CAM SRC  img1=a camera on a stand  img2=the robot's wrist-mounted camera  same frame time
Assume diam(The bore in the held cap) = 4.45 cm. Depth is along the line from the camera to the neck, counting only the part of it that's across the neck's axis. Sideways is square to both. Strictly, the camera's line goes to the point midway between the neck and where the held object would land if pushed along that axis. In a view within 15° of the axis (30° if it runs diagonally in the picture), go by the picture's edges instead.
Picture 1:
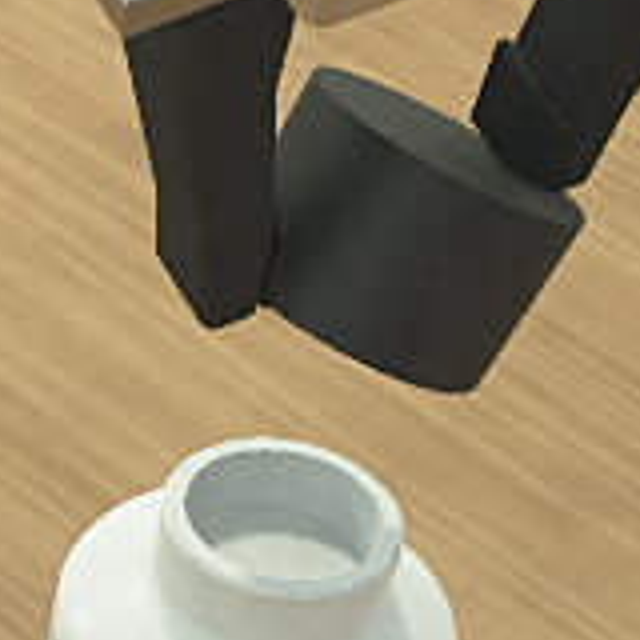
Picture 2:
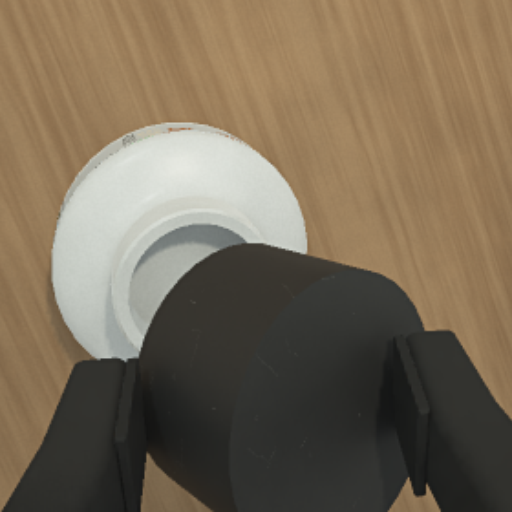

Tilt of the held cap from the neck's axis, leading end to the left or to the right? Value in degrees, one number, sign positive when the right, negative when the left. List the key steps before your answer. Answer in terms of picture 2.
Leading end at [239, 362]
30 mm back along its center line: [341, 411]
If it were straight, that would be at [275, 445]
The difference has a component of 75.5 px to the right
At about 5.95 px/mm, that's 75.5 / 5.95 = 12.7 mm
Its tail end leans asin(12.7 / 30) = 25° that way, so its leading end points to the left
=> -25
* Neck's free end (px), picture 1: [283, 512]
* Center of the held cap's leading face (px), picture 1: [346, 312]
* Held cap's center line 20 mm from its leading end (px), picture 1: [413, 203]
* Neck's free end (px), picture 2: [197, 290]
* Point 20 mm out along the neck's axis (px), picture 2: [210, 321]
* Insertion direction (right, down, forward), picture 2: [-0.26, -0.08, 0.96]
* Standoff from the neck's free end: 42.0 mm
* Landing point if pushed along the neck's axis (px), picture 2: [206, 287]
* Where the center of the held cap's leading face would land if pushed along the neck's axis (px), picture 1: [293, 508]
